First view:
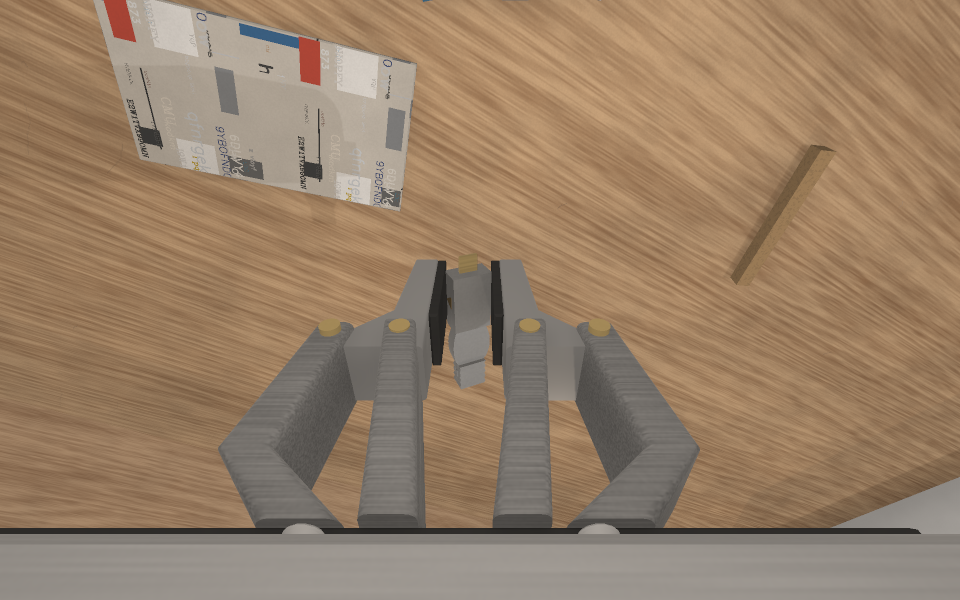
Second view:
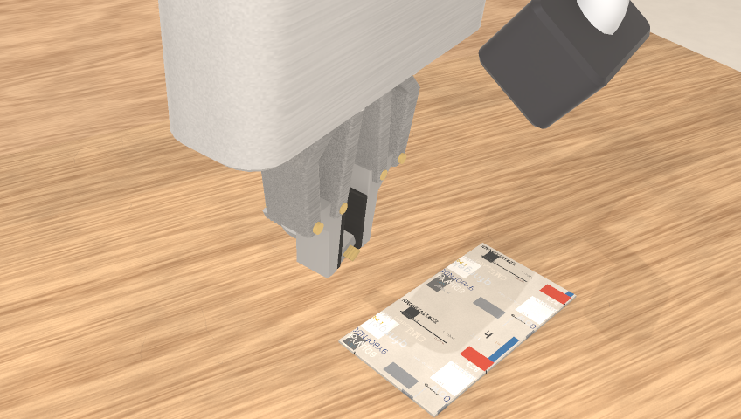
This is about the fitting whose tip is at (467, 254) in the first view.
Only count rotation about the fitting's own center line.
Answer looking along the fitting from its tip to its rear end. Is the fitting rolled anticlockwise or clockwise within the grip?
anticlockwise
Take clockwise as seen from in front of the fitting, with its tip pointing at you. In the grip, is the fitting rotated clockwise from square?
no
